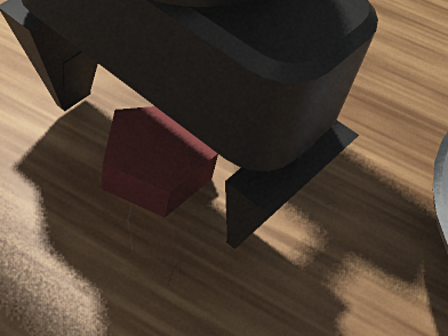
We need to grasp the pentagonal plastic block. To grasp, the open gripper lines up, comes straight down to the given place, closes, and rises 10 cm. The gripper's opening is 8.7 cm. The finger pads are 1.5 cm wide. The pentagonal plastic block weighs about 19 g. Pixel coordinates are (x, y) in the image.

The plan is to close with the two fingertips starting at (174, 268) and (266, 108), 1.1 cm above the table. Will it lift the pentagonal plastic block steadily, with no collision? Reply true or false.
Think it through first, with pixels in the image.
Way in: clear.
The fingers overlap it by 0.6 cm from their tips.
They meet a corner or a slope.
That's too steep for friction to hold.
Answer: false
